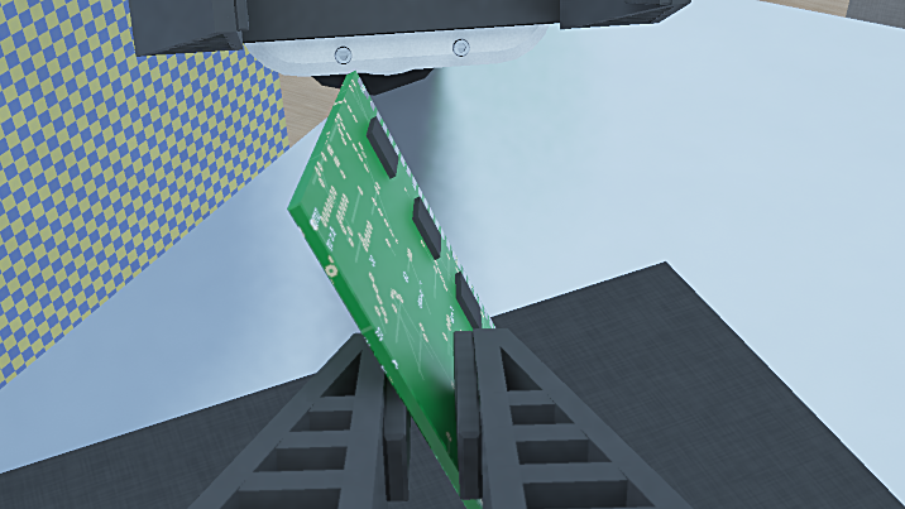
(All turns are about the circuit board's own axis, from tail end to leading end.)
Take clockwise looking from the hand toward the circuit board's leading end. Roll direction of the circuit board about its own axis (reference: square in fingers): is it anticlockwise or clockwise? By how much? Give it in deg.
26° anticlockwise
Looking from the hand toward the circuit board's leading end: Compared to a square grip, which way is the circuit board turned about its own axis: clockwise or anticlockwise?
Anticlockwise
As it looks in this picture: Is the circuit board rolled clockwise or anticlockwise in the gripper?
Anticlockwise
